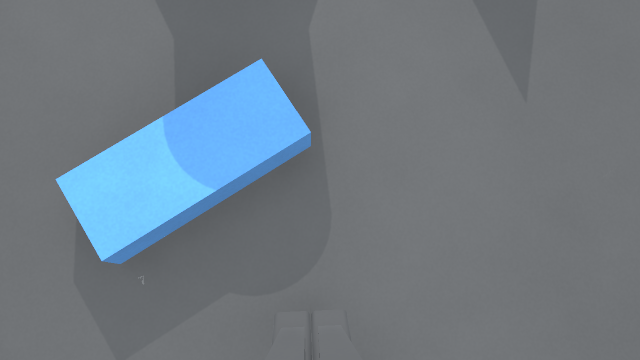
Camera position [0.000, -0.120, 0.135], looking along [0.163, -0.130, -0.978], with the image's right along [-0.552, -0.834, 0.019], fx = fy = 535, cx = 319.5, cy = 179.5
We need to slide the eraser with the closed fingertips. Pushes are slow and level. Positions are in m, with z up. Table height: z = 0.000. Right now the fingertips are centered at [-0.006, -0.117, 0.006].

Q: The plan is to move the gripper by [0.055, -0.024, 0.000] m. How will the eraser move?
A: It slides, and turns counterclockwise by about 35° (seen from above).

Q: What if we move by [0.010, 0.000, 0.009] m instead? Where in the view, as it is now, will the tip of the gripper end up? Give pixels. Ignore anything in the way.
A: [286, 288]

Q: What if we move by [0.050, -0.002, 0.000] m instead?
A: [206, 147]

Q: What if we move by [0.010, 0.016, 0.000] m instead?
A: [229, 325]

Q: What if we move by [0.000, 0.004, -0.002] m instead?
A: [296, 334]
